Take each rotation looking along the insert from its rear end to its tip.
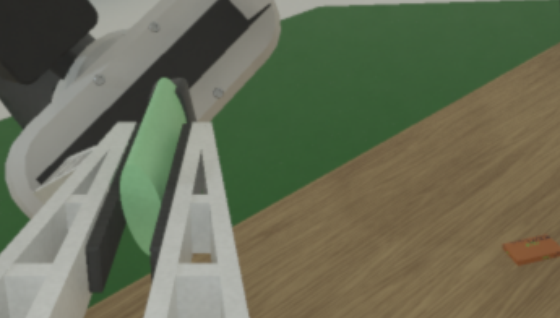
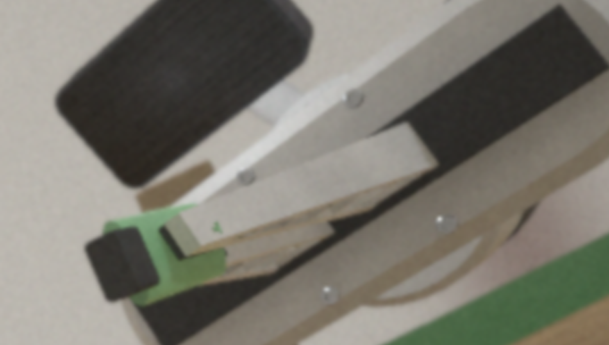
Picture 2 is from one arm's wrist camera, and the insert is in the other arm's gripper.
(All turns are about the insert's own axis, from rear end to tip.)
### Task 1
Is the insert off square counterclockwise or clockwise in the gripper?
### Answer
counterclockwise
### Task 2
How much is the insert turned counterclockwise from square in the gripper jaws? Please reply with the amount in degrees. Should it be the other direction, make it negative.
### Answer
+11
